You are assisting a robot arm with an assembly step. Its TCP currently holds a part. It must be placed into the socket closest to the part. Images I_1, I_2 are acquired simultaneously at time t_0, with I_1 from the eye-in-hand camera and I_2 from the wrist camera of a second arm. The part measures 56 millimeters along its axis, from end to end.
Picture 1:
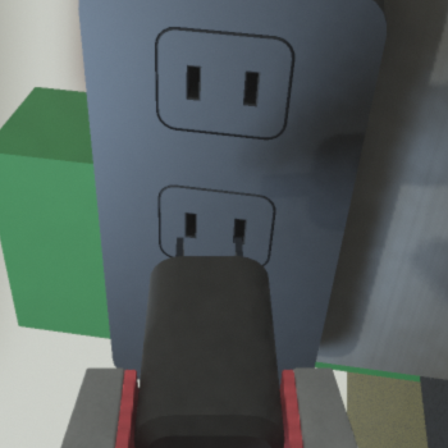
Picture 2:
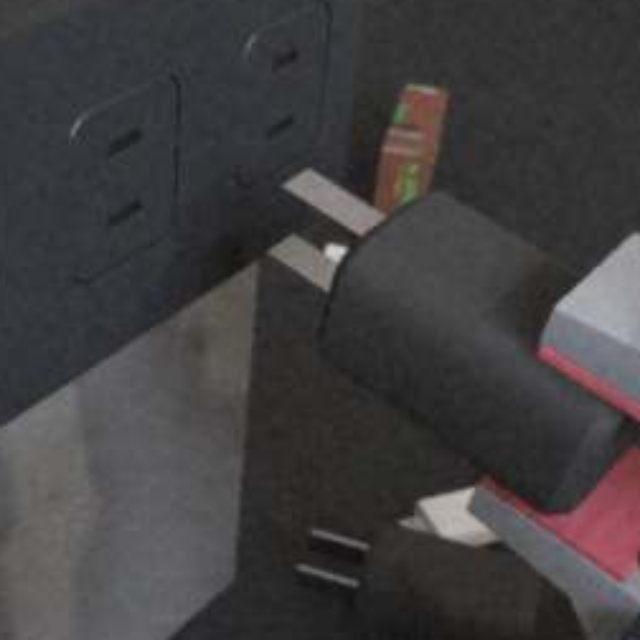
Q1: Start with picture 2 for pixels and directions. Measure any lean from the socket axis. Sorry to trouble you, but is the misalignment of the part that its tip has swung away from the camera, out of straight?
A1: No
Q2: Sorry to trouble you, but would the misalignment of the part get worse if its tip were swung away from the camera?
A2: No
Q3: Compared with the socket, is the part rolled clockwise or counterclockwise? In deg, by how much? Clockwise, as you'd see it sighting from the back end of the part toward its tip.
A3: Counterclockwise, 2°
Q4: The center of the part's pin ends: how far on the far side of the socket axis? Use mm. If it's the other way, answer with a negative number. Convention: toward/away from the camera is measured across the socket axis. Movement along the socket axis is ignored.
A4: 9.7
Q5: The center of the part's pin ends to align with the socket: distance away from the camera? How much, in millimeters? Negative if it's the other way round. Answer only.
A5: -9.7
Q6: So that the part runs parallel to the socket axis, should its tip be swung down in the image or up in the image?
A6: Down
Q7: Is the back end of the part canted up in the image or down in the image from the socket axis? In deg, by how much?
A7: Down, 7°
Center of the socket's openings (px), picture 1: [215, 228]
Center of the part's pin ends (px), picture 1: [209, 247]
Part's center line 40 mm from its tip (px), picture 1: [209, 391]
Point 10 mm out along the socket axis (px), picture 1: [209, 253]
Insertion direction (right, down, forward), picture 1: [0.15, -0.66, 0.73]
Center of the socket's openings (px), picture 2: [126, 180]
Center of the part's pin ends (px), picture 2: [284, 213]
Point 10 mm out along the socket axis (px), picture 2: [175, 204]
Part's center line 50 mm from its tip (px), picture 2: [582, 405]
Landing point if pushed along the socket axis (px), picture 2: [175, 161]
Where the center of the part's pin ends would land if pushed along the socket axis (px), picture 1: [222, 192]
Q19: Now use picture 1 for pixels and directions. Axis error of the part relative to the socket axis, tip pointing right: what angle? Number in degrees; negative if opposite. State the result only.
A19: -9
